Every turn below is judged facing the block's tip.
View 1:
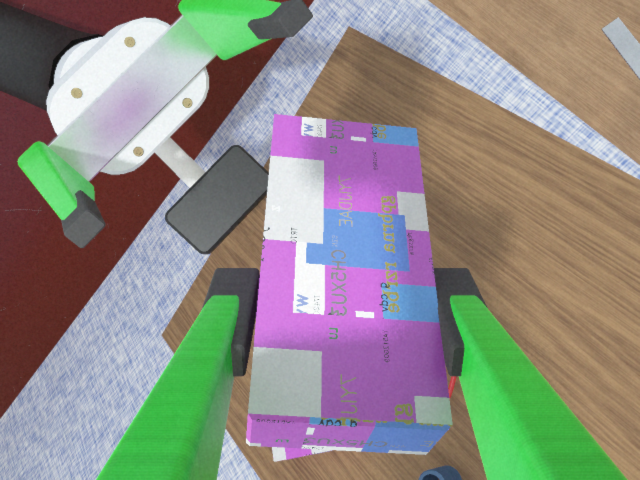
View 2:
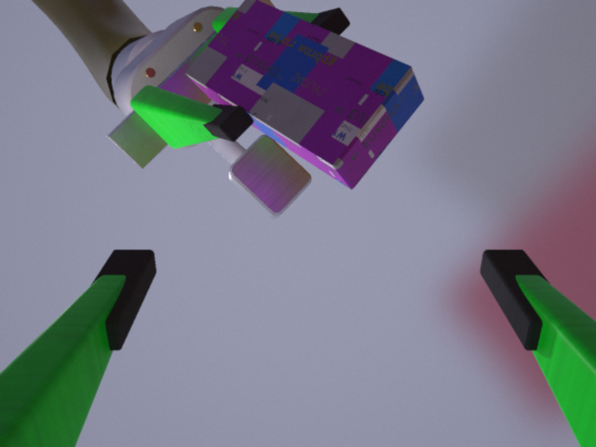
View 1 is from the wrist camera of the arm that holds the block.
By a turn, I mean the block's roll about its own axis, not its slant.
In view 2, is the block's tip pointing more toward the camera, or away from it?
toward
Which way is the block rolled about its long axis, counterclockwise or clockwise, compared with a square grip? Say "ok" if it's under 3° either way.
counterclockwise
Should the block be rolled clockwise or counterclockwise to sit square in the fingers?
clockwise
